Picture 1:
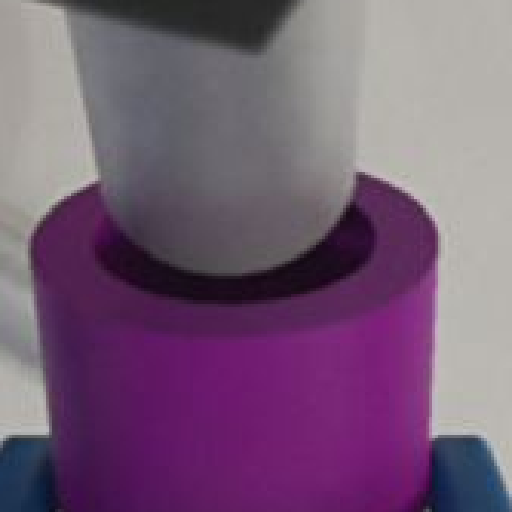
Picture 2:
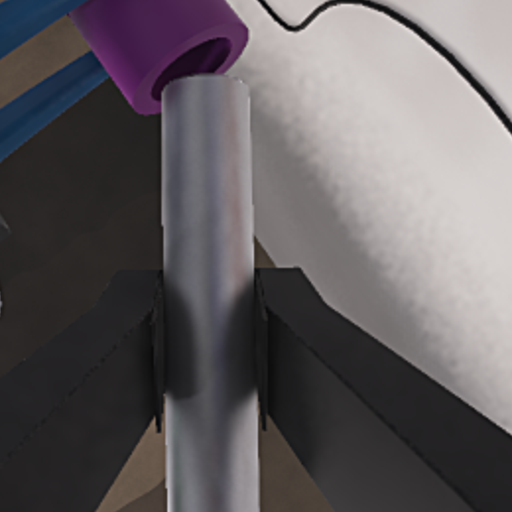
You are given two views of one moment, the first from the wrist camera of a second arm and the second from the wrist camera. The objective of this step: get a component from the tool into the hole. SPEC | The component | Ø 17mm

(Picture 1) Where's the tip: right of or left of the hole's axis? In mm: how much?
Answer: left, 0.4 mm
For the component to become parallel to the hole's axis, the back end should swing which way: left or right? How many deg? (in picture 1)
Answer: right, 1°
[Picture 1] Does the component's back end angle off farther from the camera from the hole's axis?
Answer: no
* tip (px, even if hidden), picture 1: (227, 168)
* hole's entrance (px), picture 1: (235, 236)
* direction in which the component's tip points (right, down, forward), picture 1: [-0.02, 0.37, 0.93]
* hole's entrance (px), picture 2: (191, 70)
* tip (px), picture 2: (206, 87)
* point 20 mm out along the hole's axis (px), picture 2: (249, 147)
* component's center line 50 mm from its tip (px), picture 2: (210, 343)
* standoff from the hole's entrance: 4.9 mm
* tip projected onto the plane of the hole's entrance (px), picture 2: (192, 69)
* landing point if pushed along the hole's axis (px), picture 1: (229, 235)
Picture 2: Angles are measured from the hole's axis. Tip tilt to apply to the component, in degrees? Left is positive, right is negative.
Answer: +33°
